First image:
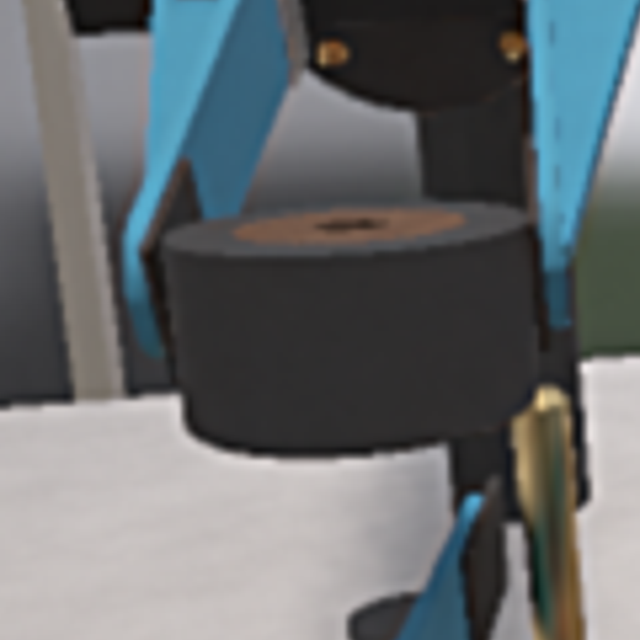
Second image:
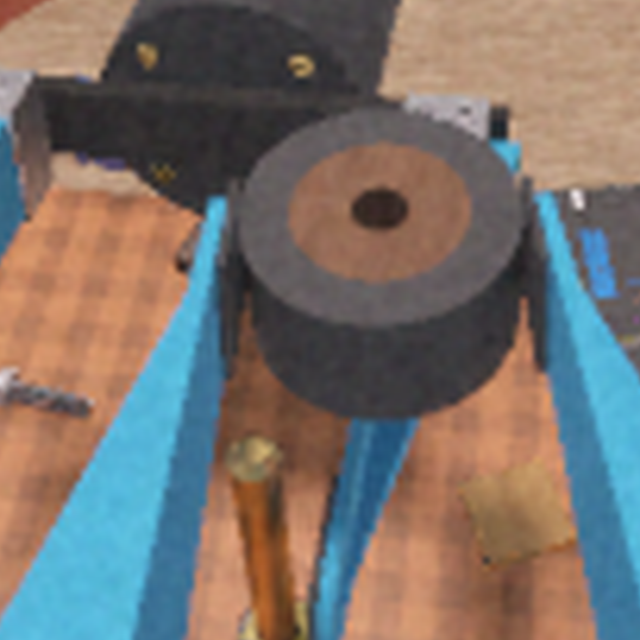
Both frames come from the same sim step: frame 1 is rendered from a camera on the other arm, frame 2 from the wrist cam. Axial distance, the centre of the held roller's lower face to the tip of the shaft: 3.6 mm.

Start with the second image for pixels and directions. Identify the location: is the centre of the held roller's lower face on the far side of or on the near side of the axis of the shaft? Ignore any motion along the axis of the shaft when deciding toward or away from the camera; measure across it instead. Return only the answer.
Far side
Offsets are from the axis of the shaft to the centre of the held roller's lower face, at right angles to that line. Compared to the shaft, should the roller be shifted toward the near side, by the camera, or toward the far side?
Toward the near side, 19 mm.
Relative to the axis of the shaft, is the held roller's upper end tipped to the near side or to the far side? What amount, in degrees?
Far side, 4°
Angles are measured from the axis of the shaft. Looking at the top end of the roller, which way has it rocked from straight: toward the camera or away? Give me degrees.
Away from the camera, 4°
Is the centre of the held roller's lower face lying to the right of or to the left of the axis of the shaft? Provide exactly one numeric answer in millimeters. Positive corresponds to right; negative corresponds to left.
+21
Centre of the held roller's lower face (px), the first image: (367, 408)
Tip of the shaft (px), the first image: (539, 390)
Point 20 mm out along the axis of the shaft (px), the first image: (526, 242)
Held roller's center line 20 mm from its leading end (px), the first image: (353, 241)
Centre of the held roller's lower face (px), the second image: (386, 309)
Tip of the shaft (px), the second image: (251, 451)
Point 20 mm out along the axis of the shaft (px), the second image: (240, 372)
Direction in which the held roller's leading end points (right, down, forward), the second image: [0.05, 0.77, 0.64]
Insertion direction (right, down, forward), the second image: [0.02, 0.72, 0.69]
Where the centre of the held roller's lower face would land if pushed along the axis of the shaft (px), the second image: (386, 323)
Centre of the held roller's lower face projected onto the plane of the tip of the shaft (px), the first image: (370, 438)
